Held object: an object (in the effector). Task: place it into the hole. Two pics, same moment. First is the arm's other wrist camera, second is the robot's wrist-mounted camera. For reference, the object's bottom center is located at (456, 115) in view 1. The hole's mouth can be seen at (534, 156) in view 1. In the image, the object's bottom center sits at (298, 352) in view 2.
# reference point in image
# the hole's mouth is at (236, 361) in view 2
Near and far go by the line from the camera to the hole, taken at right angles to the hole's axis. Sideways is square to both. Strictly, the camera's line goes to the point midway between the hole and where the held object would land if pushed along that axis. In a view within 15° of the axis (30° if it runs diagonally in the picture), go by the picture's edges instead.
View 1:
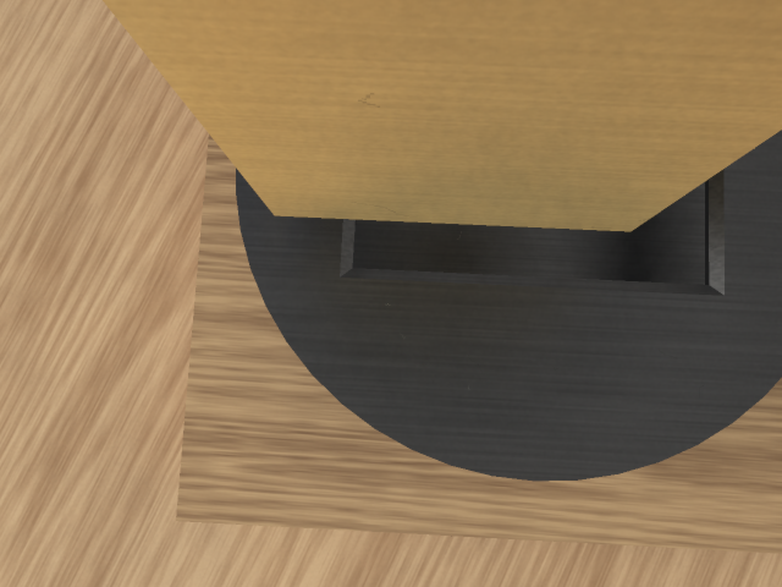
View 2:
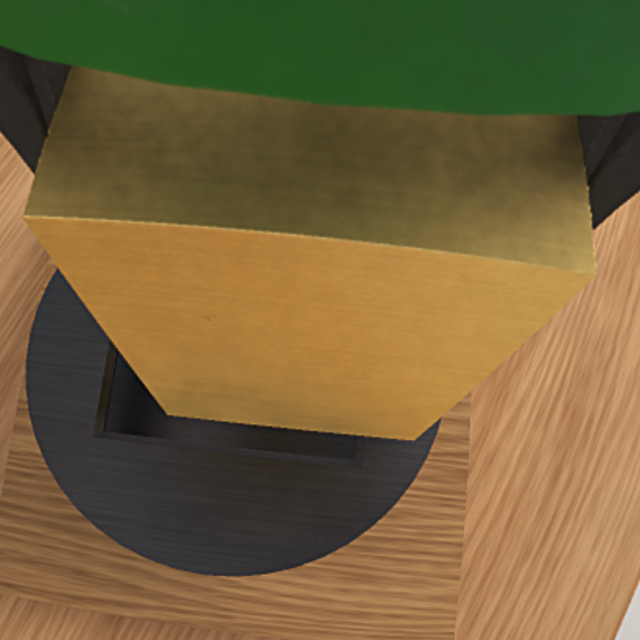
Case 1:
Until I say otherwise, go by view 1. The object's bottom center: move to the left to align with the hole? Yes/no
No

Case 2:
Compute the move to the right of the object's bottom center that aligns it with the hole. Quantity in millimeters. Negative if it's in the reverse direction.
+15

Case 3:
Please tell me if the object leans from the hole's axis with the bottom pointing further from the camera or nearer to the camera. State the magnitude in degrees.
0.0°

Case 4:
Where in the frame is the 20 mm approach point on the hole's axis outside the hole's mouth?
(558, 113)

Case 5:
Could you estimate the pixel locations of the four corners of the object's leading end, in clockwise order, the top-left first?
(289, 4), (632, 17), (630, 231), (274, 216)

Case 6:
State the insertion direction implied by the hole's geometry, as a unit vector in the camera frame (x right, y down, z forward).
[0.01, 0.12, 0.99]

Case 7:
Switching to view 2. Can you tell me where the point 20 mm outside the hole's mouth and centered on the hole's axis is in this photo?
(231, 334)

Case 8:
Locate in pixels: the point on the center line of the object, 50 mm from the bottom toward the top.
(308, 256)

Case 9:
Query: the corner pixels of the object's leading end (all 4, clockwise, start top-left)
(190, 271), (420, 295), (413, 440), (167, 415)

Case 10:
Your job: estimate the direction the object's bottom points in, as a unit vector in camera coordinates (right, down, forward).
[0.00, 0.28, 0.96]

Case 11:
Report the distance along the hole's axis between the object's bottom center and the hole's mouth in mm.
15 mm

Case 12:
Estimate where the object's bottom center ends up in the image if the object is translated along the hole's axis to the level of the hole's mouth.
(296, 371)

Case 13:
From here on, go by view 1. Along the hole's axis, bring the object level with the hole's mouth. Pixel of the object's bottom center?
(450, 147)

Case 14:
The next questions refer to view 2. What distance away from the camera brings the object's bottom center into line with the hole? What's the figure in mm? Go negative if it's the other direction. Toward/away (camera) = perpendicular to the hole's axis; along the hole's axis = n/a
+3
